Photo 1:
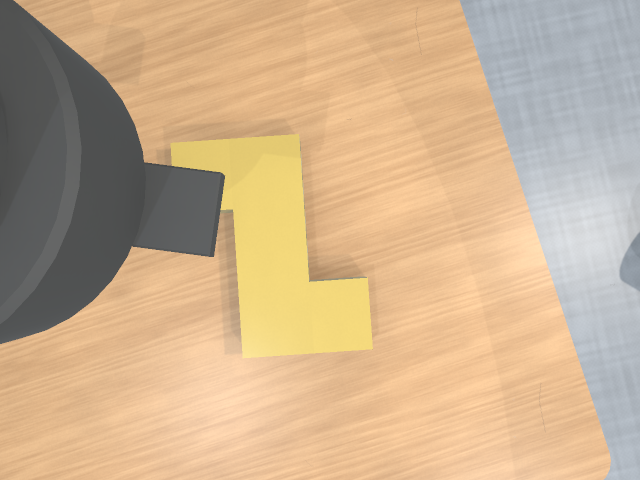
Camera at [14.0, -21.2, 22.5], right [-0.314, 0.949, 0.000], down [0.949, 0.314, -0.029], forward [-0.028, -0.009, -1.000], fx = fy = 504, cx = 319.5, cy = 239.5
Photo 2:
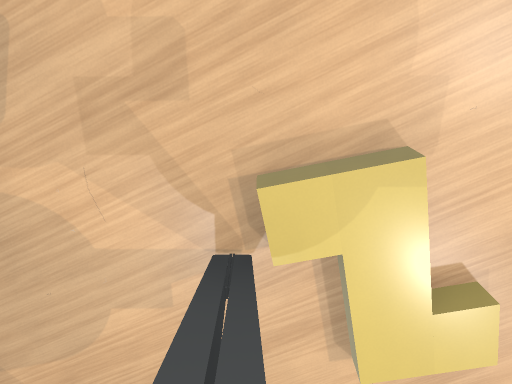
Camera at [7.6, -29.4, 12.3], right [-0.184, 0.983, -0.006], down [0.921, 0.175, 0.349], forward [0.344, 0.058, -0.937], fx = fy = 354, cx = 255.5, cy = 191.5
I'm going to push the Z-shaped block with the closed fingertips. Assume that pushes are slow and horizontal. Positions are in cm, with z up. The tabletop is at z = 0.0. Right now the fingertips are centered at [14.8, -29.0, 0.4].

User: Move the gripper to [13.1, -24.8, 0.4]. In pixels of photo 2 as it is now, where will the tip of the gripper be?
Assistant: [351, 237]

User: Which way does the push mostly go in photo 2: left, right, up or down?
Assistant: right

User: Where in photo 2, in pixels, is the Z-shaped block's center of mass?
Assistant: [382, 274]

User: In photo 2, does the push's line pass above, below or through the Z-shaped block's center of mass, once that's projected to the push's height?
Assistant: Above it

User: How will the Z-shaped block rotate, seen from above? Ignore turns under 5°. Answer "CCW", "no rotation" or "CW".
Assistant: CW
